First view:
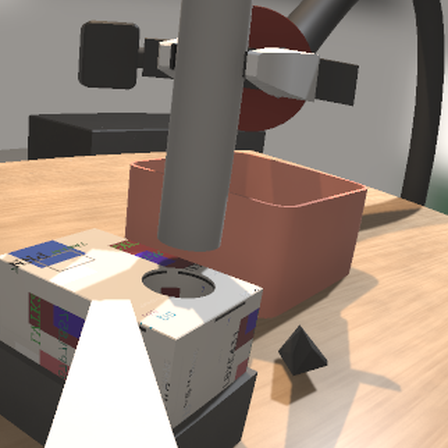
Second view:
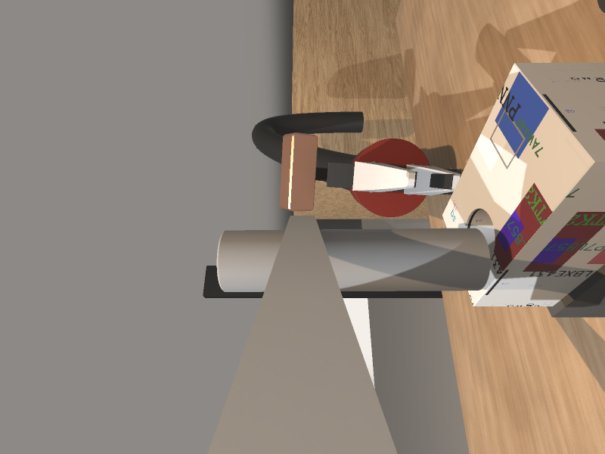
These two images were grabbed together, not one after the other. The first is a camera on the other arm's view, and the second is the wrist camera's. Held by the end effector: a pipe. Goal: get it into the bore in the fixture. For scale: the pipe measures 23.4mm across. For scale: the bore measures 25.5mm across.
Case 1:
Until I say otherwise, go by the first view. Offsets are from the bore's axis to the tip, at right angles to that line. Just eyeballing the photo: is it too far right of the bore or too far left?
It's too far right.
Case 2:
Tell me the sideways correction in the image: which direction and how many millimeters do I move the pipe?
Left, 1.7 mm
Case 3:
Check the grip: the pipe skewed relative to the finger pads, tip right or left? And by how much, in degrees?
1° left
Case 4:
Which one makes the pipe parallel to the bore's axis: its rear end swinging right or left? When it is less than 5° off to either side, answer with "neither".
neither
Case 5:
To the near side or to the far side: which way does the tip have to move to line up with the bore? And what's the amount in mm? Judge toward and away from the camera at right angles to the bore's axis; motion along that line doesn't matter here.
17.7 mm to the near side
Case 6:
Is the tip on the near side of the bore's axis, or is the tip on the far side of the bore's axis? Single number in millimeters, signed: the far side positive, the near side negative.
+17.7
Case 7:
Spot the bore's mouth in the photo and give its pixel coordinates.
(178, 282)
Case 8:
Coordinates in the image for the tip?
(188, 239)
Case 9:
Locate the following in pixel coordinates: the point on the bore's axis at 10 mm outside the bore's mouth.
(181, 254)
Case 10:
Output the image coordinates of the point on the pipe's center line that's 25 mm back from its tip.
(197, 173)
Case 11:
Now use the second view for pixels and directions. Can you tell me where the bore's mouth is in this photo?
(478, 238)
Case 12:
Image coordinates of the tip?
(474, 259)
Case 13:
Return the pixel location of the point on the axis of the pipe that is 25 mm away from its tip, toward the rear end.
(407, 259)
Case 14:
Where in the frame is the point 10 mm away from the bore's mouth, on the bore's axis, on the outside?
(454, 238)
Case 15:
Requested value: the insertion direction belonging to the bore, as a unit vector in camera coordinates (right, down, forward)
[1.00, 0.00, 0.00]
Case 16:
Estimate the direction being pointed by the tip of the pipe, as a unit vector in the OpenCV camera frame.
[1.00, -0.01, -0.02]
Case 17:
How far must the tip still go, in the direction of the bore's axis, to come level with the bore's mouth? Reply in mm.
9.8 mm
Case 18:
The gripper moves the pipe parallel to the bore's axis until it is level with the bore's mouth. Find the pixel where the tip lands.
(500, 259)
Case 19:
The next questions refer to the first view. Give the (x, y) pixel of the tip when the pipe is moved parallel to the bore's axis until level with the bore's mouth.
(185, 264)
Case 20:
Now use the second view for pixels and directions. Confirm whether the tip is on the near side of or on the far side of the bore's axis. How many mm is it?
15.8 mm to the near side
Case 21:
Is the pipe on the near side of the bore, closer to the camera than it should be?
Yes
